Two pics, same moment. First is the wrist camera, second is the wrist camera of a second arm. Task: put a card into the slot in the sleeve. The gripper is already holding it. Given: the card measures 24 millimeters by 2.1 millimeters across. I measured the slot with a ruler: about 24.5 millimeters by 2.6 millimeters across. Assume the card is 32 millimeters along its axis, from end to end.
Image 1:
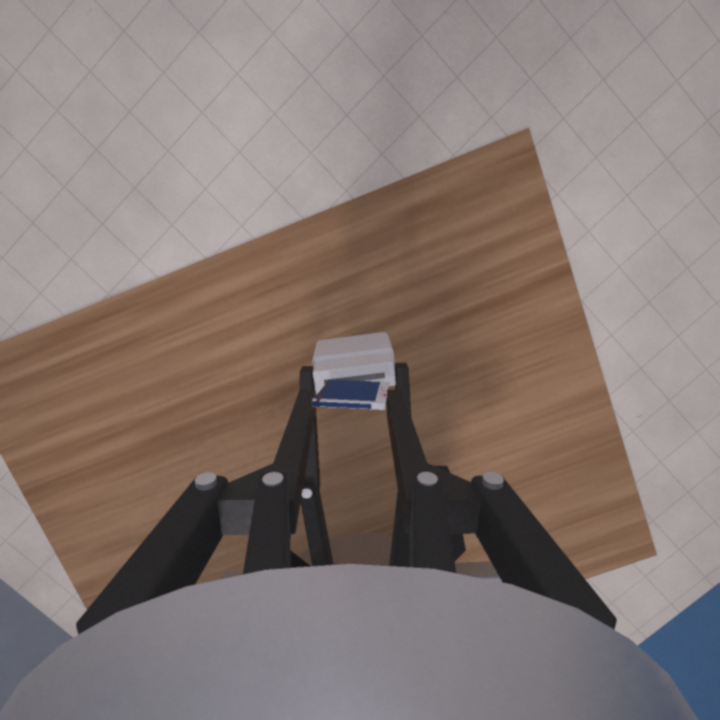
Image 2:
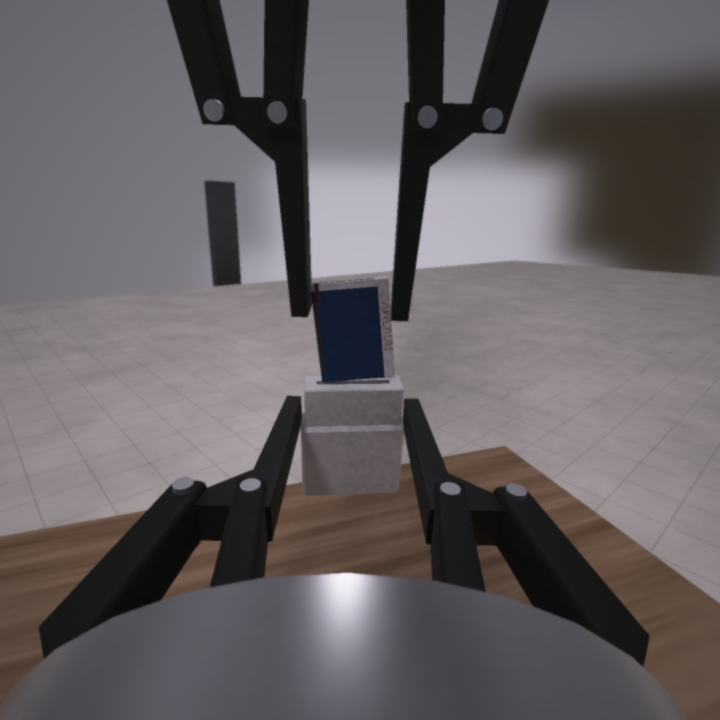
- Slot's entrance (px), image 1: (354, 379)
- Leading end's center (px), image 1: (358, 383)
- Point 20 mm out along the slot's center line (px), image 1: (355, 398)
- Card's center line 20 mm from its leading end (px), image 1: (352, 395)
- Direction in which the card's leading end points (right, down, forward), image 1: [0.10, -0.17, 0.98]
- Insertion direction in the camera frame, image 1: [-0.02, -0.31, 0.95]
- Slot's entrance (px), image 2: (353, 382)
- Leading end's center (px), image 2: (358, 378)
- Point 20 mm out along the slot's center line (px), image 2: (355, 325)
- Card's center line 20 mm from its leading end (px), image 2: (352, 318)
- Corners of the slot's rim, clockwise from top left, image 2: (316, 380), (389, 379), (390, 383), (316, 384)
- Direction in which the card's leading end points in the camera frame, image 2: [0.09, 0.95, 0.30]
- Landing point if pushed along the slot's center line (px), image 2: (358, 384)
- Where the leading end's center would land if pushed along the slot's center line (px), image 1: (358, 381)

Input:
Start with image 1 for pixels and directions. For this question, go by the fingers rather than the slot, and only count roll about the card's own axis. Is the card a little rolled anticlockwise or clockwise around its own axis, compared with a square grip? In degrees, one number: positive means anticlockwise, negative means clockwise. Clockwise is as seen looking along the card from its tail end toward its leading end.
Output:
-1

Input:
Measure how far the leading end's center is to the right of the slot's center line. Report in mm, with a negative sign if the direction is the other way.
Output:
1.6

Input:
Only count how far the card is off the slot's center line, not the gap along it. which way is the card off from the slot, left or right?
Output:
right

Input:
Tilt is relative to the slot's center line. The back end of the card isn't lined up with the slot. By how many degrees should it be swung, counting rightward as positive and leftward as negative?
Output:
+7°

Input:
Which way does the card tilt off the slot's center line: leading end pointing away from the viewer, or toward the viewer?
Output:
Away

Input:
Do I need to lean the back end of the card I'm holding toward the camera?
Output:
No.

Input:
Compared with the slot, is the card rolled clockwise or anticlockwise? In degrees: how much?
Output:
8 deg clockwise

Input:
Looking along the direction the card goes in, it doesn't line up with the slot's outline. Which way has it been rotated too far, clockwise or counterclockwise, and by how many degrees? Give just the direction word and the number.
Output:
clockwise 8

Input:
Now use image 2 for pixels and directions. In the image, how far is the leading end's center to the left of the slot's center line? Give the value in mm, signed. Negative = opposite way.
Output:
-1.7

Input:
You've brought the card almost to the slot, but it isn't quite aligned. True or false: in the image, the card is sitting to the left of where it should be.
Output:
False
